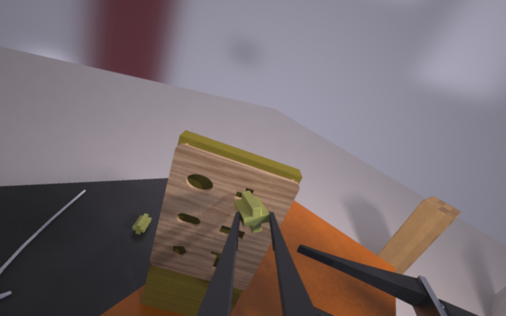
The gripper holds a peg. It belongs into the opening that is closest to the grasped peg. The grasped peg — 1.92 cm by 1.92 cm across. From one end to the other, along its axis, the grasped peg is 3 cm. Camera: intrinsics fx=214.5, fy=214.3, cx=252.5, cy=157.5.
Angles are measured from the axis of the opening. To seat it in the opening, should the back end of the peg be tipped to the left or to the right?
left
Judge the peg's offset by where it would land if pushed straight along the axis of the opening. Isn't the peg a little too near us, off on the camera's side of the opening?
Yes
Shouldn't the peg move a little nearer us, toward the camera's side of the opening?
No
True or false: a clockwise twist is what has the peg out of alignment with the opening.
False
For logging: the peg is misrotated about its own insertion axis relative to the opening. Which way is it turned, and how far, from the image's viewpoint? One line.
counterclockwise 20 degrees
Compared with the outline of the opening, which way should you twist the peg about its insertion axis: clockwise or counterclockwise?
Twist it clockwise.
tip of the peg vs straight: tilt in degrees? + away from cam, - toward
+11°
